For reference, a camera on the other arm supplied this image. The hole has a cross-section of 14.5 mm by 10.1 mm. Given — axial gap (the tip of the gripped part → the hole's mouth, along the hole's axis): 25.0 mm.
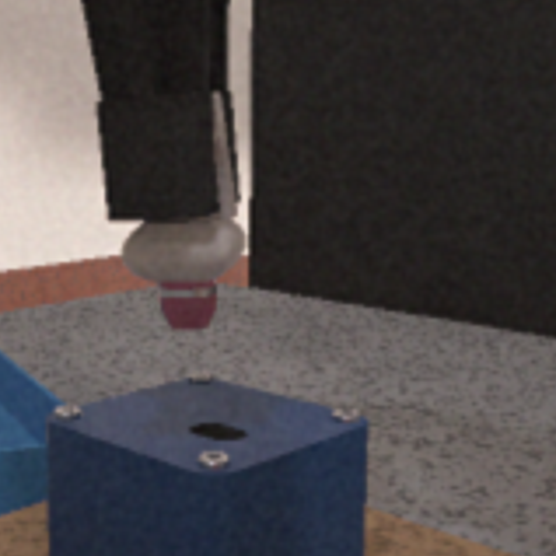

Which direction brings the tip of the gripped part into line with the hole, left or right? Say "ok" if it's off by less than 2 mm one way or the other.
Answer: Right
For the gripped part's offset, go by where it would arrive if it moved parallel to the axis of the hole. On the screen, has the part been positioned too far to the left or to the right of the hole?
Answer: It has been positioned too far to the left.
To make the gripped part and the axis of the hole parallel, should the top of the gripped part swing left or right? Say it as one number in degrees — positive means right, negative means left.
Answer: 3
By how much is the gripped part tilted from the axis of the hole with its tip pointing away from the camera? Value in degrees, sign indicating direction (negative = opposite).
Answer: 1
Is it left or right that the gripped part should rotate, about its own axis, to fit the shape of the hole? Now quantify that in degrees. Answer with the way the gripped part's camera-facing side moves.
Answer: Hard to tell from this view: somewhere between 39° left and 10° left. I'd look again from closer, or from another side.
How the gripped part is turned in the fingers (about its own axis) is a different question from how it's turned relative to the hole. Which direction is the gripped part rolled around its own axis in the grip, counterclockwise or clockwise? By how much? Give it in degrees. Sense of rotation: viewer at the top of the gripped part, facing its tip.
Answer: Hard to tell from this view: somewhere between 17° clockwise and 12° counterclockwise. A closer look or another angle would help.
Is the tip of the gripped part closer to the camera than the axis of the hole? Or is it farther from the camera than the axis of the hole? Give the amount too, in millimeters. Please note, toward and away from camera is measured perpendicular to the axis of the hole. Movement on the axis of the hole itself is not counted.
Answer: Hard to tell from this view: somewhere between 9.0 mm closer and 2.0 mm farther. A closer look or another angle would help.
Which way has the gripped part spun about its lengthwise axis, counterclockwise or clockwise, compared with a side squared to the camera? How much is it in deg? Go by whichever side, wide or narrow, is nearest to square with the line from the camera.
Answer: Unclear from this view: probably between 27° clockwise and 2° counterclockwise. A closer look or another angle would help.
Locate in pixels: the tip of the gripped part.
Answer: [189, 327]
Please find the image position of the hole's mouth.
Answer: [218, 431]
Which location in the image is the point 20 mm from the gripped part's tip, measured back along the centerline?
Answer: [184, 238]
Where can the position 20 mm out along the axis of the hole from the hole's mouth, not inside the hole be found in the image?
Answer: [218, 346]
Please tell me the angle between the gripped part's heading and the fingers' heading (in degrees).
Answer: 2°
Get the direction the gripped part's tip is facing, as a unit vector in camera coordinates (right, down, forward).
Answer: [0.06, 0.98, 0.16]
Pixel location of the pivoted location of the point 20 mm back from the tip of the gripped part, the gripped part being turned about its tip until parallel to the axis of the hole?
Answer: [190, 238]
